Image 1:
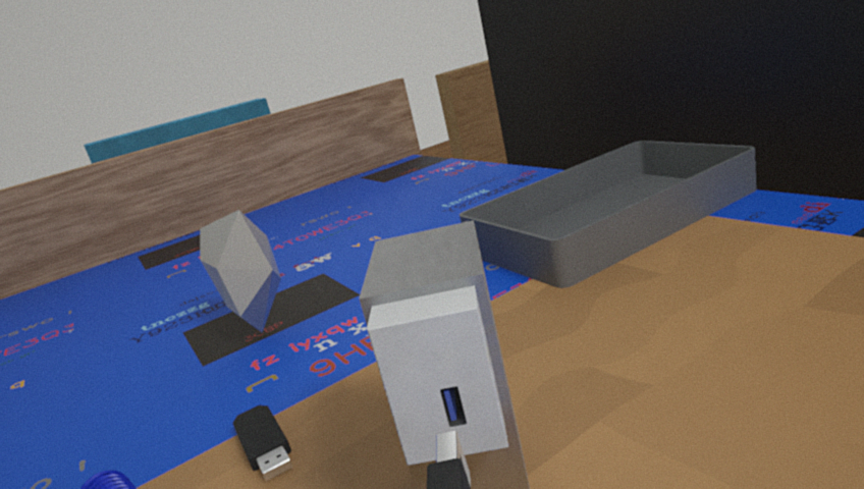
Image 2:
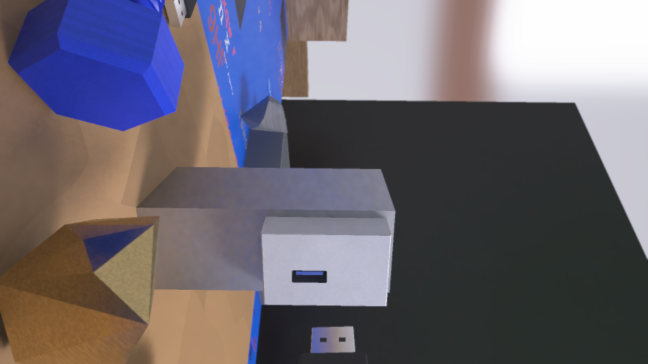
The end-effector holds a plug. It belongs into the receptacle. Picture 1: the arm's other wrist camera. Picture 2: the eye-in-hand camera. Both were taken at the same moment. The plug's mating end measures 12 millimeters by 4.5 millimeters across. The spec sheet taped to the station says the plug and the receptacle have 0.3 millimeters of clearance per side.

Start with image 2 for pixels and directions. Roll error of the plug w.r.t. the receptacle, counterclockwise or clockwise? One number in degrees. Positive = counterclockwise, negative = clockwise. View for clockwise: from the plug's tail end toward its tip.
+3
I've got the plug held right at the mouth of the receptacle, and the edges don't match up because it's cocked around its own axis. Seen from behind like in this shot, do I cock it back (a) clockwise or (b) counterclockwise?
a
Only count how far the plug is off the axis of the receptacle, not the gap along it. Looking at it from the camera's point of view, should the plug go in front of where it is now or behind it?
front
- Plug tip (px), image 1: (453, 453)
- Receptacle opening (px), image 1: (453, 406)
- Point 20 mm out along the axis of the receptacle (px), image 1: (455, 457)
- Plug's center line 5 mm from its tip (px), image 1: (453, 469)
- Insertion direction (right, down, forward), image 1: [0.01, -0.34, 0.94]
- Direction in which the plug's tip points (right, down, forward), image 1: [0.01, -0.34, 0.94]
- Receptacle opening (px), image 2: (309, 276)
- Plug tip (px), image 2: (332, 332)
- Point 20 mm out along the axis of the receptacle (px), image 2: (306, 311)
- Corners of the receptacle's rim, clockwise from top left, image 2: (291, 270), (327, 270), (327, 283), (291, 282)
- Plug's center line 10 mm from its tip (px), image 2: (333, 357)
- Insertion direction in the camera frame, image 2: [0.01, -0.34, 0.94]
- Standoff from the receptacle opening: 28 mm
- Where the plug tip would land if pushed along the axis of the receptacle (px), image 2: (331, 279)
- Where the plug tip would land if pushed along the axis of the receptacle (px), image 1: (450, 381)
